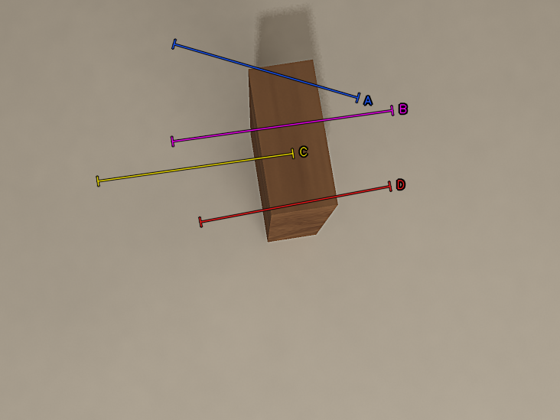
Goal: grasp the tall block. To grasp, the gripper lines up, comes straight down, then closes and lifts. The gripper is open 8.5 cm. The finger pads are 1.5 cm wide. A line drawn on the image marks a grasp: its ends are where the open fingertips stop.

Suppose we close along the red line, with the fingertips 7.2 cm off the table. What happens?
It's held firmly, and lifts cleanly.
